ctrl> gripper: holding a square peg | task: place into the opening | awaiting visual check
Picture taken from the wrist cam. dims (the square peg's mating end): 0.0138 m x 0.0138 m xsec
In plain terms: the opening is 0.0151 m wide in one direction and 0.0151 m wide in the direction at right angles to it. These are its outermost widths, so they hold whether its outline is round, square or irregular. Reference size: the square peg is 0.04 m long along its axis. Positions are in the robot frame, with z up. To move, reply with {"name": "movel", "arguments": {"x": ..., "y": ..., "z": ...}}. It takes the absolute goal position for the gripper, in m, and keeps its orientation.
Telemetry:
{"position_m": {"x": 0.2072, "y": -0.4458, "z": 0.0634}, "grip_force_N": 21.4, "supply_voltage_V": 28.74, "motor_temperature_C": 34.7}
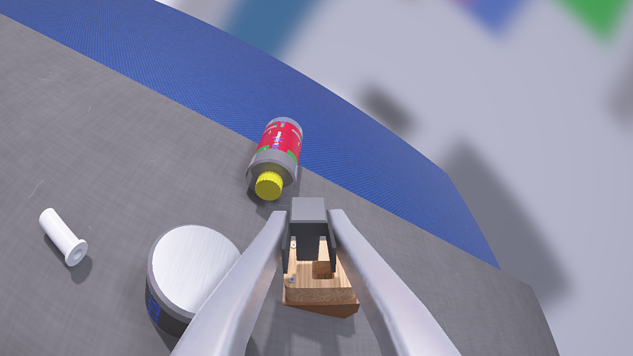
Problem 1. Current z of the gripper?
0.0634 m
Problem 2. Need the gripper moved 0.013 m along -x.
{"name": "movel", "arguments": {"x": 0.1942, "y": -0.4458, "z": 0.0634}}
